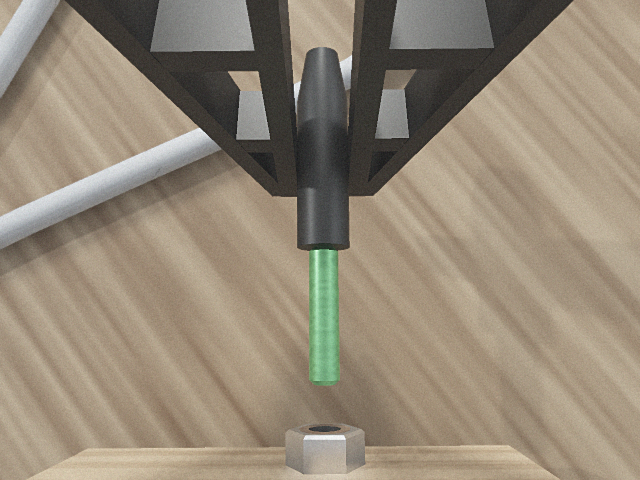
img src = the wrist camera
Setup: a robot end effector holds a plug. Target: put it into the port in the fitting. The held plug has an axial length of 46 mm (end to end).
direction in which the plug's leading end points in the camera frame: [0.01, 0.98, -0.17]
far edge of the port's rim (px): (324, 426)
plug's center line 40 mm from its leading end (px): (322, 95)
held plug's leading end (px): (324, 384)
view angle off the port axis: 80°

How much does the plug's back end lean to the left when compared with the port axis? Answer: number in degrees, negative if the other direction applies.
0

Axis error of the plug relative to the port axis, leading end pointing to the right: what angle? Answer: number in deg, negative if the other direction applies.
0
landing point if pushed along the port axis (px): (325, 433)

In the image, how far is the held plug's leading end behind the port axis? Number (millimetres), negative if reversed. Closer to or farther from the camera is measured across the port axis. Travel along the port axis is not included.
-2.7

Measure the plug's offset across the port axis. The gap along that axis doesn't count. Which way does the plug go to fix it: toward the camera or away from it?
Away from the camera, 2.7 mm.
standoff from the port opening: 6.0 mm
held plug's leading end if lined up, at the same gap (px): (324, 382)
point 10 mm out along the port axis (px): (323, 352)
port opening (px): (324, 429)
